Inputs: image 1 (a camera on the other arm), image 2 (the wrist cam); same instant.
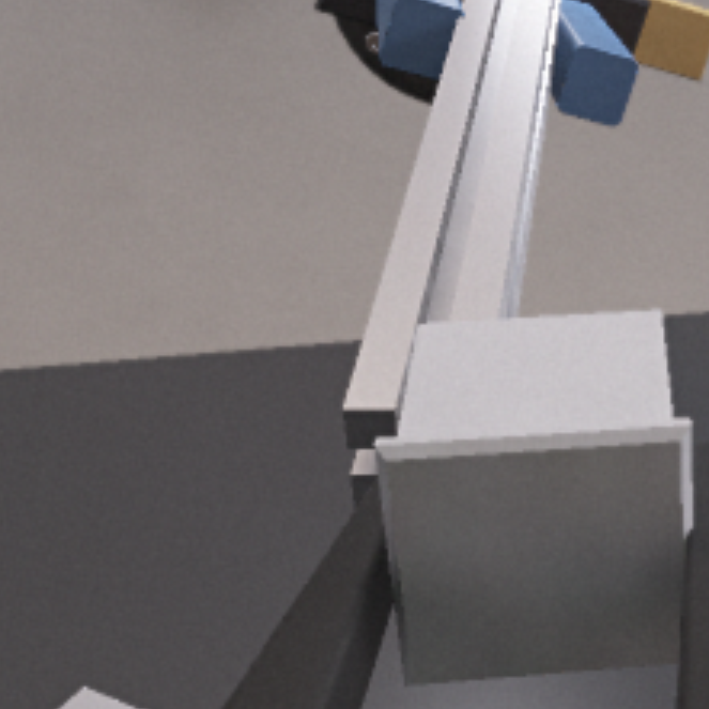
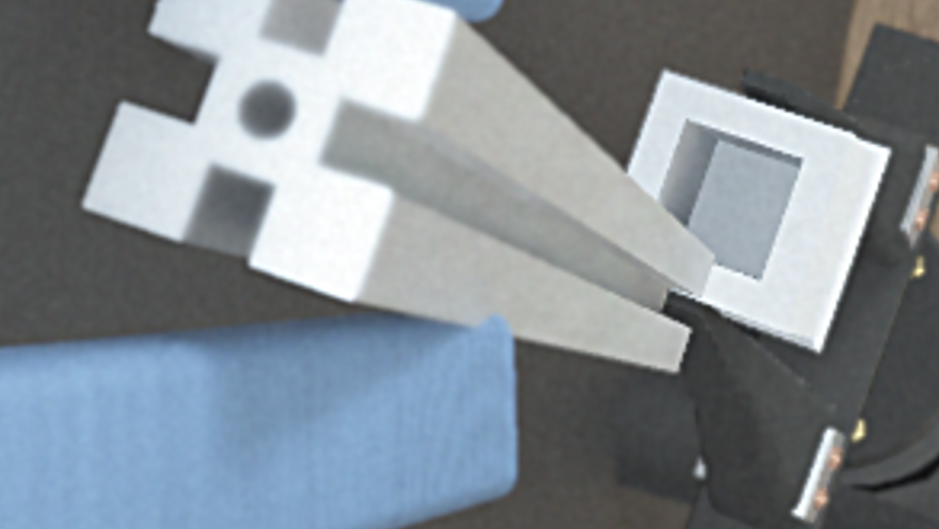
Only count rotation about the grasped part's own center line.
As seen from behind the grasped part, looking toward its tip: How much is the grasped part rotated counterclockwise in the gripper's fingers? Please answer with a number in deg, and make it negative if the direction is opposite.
-20
